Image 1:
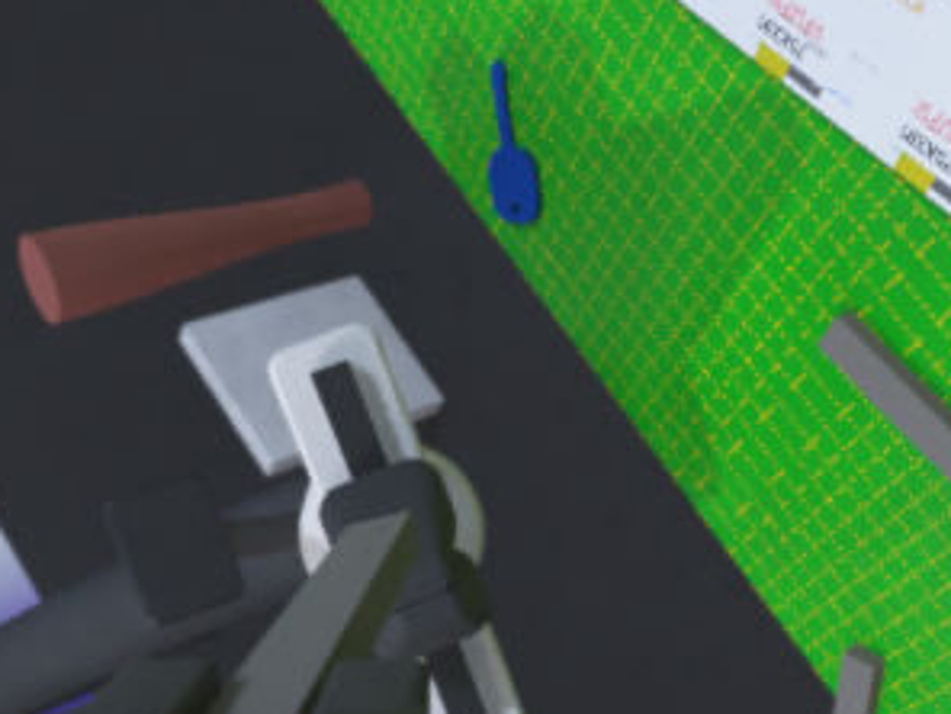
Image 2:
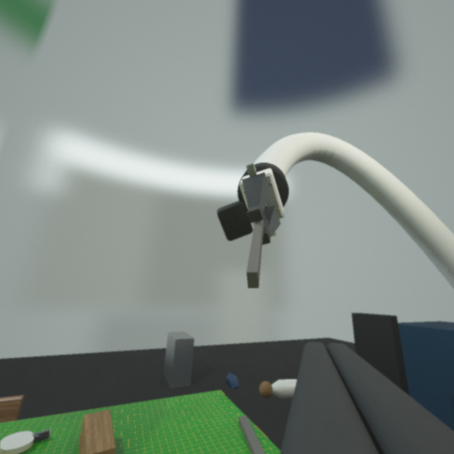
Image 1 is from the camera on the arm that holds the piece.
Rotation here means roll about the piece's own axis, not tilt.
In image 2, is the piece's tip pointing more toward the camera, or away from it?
Toward
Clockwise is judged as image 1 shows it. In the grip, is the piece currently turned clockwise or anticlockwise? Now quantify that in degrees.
Anticlockwise, 14°
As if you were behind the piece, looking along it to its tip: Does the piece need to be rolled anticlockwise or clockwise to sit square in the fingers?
Clockwise
